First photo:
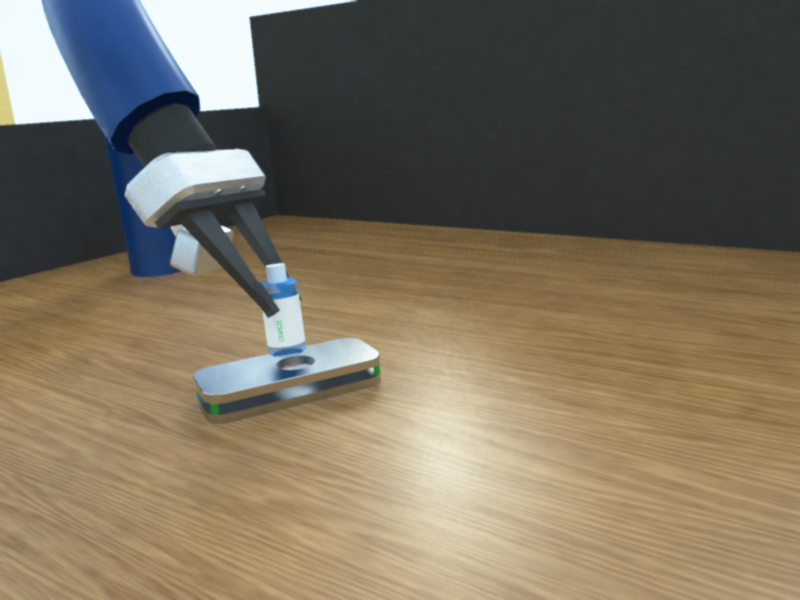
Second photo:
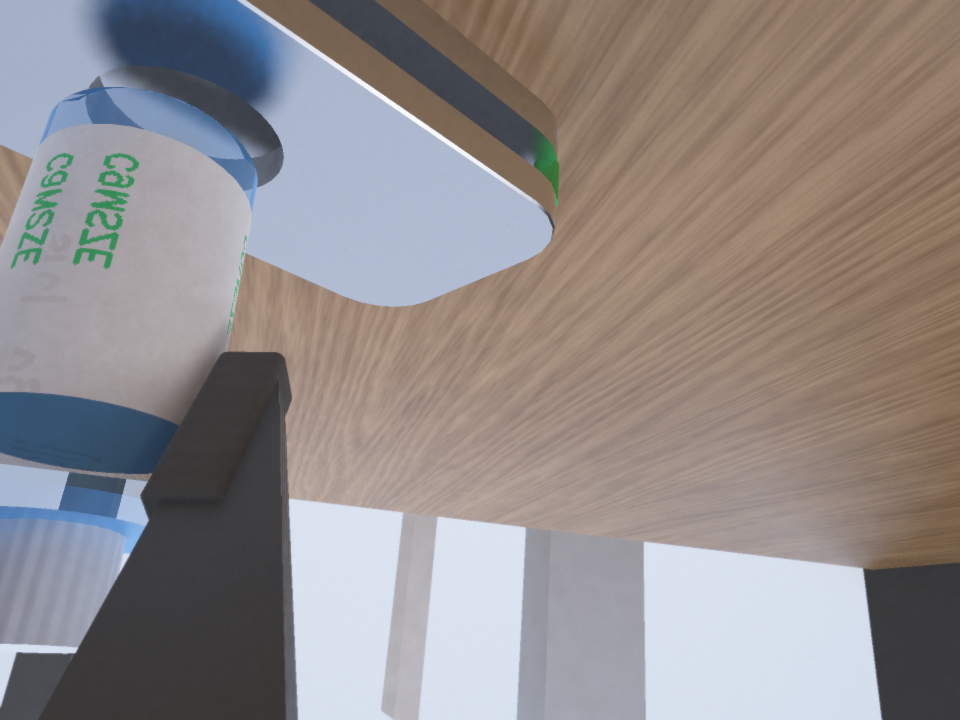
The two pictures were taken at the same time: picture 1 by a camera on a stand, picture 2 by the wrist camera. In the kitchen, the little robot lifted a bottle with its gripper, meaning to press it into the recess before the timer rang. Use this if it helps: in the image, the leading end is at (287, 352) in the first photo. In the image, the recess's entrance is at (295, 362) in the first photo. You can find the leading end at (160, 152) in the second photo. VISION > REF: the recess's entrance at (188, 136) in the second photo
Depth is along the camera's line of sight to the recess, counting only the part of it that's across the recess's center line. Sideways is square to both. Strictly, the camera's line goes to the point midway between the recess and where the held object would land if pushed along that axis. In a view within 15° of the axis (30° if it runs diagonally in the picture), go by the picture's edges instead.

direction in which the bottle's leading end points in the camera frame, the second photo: [0.01, -0.90, 0.44]
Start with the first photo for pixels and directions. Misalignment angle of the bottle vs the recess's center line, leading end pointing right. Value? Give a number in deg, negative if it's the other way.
+2
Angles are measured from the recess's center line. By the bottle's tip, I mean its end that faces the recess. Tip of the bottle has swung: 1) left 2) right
2
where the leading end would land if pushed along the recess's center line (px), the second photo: (172, 111)
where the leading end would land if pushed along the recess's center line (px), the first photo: (288, 362)
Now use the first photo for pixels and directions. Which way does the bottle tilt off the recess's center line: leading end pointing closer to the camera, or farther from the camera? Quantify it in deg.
closer, 5°
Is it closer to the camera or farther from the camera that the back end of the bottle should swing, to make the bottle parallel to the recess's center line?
closer
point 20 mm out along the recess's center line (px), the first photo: (293, 337)
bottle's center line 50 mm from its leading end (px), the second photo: (70, 485)
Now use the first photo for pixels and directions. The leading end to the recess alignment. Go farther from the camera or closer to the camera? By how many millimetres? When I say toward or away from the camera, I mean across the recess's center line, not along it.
closer, 2 mm
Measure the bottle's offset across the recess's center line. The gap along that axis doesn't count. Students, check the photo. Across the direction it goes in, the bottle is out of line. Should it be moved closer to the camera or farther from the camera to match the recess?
Closer
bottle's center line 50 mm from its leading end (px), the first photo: (278, 288)
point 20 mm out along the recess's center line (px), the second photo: (158, 246)
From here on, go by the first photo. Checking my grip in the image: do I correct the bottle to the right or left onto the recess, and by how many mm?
Right, 5 mm
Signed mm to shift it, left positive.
-5 mm
